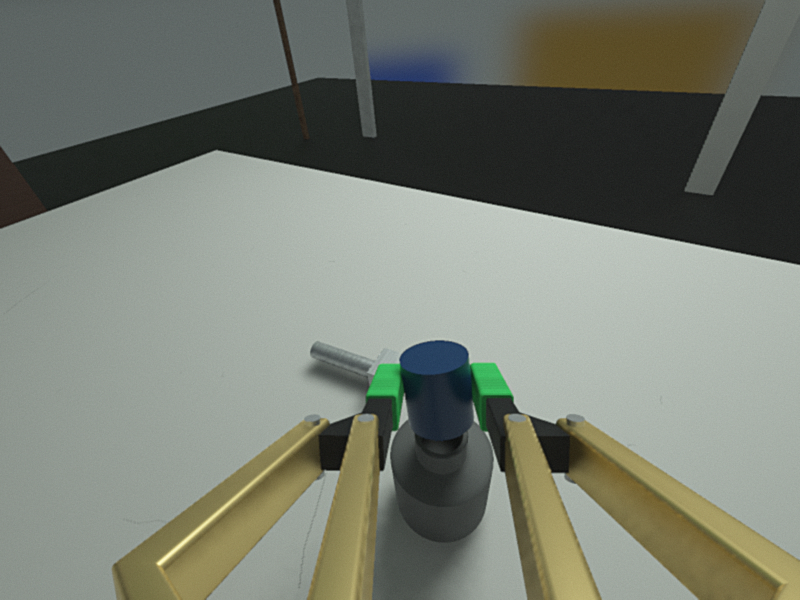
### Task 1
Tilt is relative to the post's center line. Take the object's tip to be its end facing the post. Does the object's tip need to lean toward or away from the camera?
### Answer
It needs to lean away from the camera.
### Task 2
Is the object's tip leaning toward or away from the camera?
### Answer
It's leaning toward the camera.
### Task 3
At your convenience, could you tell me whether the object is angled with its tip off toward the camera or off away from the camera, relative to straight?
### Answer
Toward
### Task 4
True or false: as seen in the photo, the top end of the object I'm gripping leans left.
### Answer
True
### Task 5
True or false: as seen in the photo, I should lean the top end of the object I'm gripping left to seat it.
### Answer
False
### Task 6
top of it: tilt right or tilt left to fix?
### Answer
right
